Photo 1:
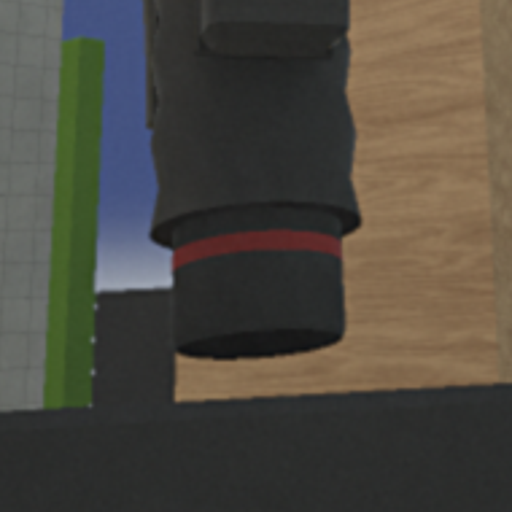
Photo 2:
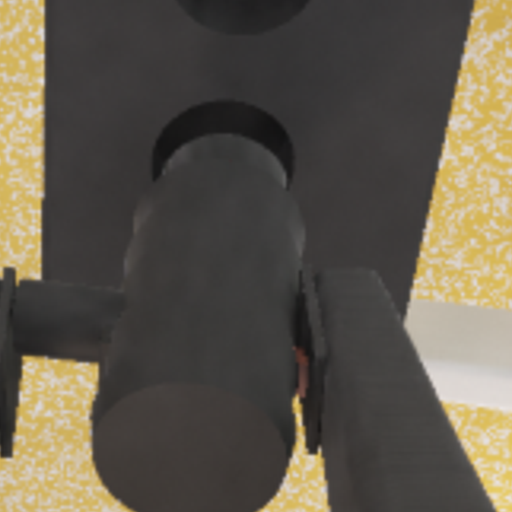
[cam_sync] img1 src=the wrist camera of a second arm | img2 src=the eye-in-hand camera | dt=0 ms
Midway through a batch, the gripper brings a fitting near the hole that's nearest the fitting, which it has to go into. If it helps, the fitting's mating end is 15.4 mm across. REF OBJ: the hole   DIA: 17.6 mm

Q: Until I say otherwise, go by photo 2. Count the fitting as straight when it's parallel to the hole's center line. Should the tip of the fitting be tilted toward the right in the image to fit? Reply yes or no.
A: no
